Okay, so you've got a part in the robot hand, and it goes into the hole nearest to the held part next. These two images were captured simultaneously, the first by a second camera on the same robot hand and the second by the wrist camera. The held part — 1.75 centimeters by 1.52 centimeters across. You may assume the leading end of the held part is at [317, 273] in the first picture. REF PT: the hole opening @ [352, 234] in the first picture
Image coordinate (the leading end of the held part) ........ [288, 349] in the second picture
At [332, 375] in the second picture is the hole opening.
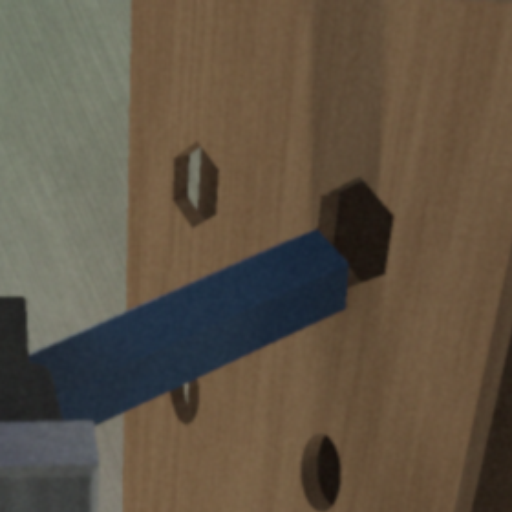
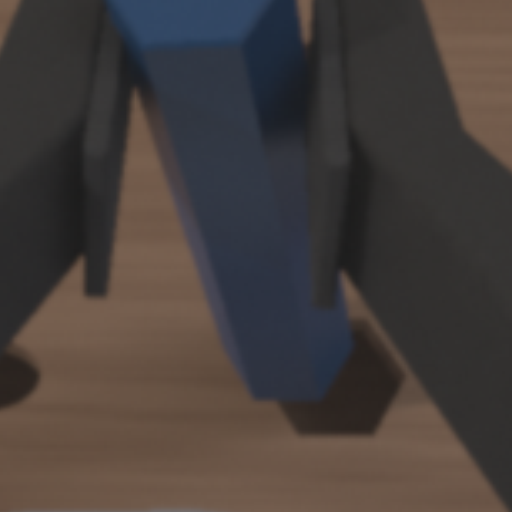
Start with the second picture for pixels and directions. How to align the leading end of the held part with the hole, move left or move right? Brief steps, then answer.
Tip at [288, 349], hole at [332, 375]
Gap along the axis ≈ 5.6 mm
Pushed straight in, it lands at [285, 366]
Its miss has a component of 47.9 px left
Scale that way ≈ 7.32 px/mm
Offset = 47.9 / 7.32 = 6.5 mm
Final answer: right
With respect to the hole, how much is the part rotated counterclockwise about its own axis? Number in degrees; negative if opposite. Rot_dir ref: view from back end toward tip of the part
-3
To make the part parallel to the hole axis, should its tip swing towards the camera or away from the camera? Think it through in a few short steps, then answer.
Tip at [288, 349]
50 mm back along its center line: [244, 174]
If it were straight, that would be at [316, 152]
The difference has a component of 30.5 px towards the camera
At about 7.85 px/mm, that's 30.5 / 7.85 = 3.9 mm
Its back end leans asin(3.9 / 50) = 4° that way, so its tip points away from the camera
Final answer: towards
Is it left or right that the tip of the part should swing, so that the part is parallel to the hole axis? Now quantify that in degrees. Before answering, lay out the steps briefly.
Tip at [288, 349]
50 mm back along its center line: [244, 174]
If it were straight, that would be at [316, 152]
The difference has a component of 66.7 px left
At about 9.2 px/mm, that's 66.7 / 9.2 = 7.3 mm
Its back end leans asin(7.3 / 50) = 8° that way, so its tip points right
Final answer: 8° left
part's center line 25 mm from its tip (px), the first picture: [205, 324]
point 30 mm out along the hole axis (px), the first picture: [210, 266]
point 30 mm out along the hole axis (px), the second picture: [353, 273]
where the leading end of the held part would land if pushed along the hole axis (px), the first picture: [342, 267]
